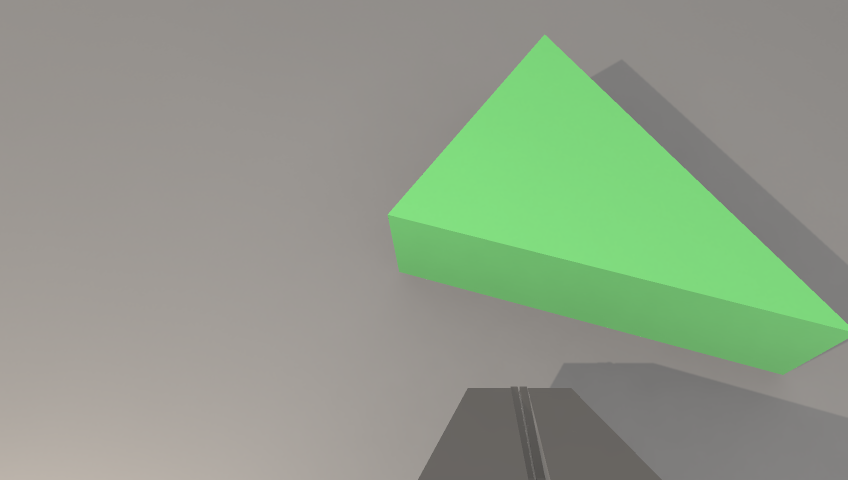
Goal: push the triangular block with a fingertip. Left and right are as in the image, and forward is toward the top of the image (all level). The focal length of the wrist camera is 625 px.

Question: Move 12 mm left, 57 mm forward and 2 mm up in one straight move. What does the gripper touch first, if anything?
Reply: The triangular block

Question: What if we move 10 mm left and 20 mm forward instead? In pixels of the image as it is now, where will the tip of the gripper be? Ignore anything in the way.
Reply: (451, 308)

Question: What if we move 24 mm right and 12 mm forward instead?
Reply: (656, 348)

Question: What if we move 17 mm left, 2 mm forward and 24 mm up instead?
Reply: (404, 372)
